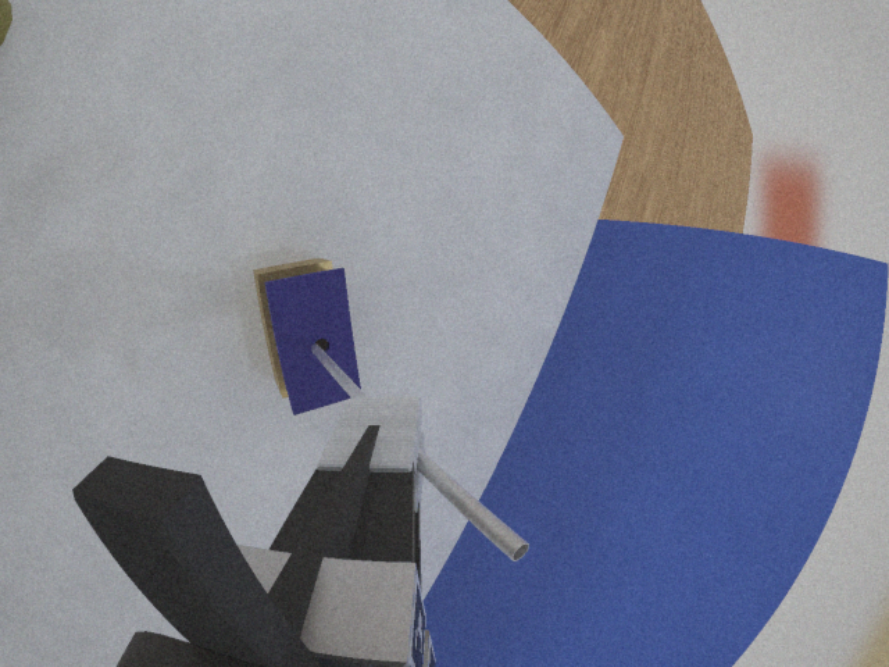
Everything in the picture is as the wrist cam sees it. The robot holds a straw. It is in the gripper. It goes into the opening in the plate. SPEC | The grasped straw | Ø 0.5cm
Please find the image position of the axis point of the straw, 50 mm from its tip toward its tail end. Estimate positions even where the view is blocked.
(343, 380)

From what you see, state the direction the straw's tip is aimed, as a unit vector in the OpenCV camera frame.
[-0.55, -0.24, 0.80]

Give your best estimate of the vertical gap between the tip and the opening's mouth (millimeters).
0 mm

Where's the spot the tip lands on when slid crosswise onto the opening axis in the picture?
(321, 346)

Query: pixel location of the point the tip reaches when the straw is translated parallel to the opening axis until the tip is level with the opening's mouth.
(315, 348)

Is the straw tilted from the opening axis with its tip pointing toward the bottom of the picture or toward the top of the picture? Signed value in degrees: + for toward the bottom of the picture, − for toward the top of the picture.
0

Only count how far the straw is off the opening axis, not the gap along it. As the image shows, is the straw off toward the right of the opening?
No
